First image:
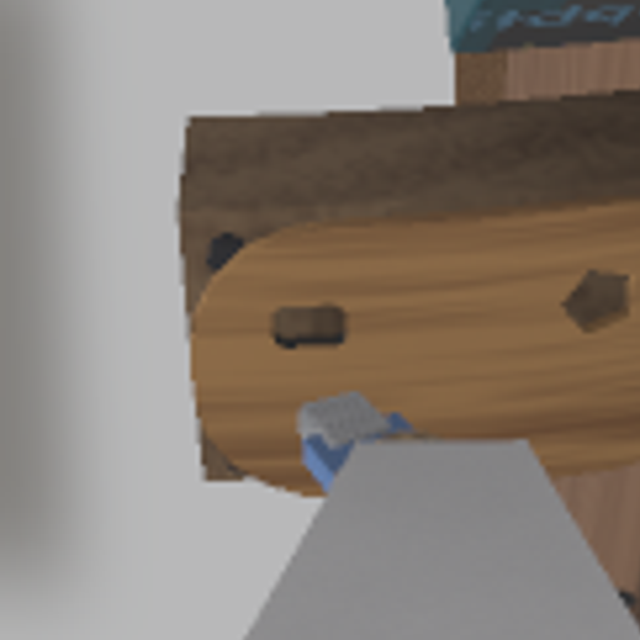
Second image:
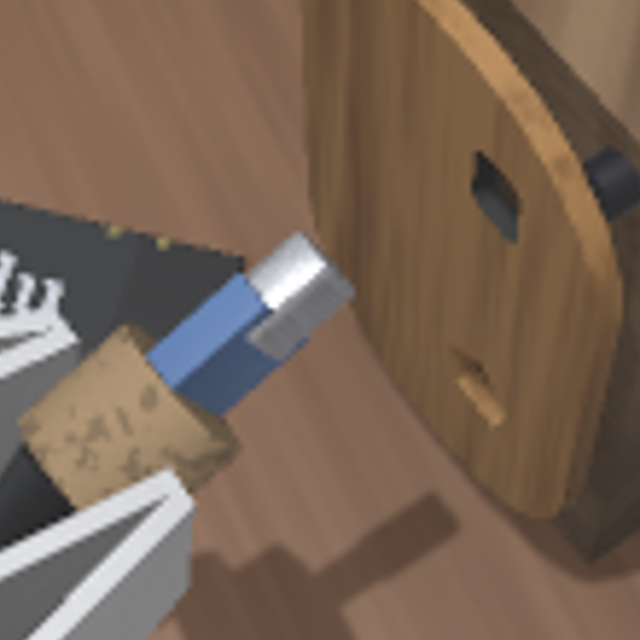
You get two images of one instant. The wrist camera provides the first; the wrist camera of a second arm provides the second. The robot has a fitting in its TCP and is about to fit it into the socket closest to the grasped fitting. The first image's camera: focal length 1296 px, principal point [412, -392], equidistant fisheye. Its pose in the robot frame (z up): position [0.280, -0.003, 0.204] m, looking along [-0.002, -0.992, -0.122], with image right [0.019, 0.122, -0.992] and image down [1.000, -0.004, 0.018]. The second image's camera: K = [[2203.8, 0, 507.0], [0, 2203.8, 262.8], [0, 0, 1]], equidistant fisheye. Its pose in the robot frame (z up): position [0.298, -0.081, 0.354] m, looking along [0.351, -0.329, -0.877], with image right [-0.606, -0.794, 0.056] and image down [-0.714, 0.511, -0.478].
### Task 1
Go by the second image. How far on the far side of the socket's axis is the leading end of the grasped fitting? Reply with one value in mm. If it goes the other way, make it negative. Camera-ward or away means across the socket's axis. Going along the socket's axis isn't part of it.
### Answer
2.8
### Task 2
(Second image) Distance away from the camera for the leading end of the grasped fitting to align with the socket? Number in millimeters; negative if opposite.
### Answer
-2.8
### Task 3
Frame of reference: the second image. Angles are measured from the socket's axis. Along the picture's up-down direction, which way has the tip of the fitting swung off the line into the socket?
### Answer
Upward
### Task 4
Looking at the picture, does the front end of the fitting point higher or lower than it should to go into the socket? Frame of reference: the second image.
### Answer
higher
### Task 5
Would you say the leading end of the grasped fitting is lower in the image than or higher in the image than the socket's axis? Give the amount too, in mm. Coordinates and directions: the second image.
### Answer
Higher, 2.8 mm
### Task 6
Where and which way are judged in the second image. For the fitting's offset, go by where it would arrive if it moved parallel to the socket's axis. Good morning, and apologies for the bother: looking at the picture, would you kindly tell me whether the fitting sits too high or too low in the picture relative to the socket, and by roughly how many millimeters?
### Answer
Too high, by 2.8 mm
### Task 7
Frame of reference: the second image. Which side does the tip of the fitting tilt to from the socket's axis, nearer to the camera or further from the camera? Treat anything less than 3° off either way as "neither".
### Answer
Nearer
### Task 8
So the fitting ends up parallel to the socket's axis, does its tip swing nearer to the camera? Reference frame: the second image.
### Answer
No
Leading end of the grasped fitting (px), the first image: [330, 414]
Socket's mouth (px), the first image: [309, 326]
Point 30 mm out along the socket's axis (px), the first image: [325, 474]
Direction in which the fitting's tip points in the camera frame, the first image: [-0.46, 0.02, 0.89]
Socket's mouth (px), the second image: [495, 197]
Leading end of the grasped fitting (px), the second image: [328, 261]
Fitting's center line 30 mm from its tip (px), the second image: [51, 504]
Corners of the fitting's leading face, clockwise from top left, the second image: [295, 225], [324, 252], [360, 295], [331, 270]
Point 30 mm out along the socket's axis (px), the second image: [184, 393]
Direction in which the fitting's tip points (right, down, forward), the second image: [0.75, -0.66, 0.00]
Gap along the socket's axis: 13.9 mm
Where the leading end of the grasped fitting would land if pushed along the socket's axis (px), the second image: [467, 174]
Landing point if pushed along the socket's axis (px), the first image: [322, 350]
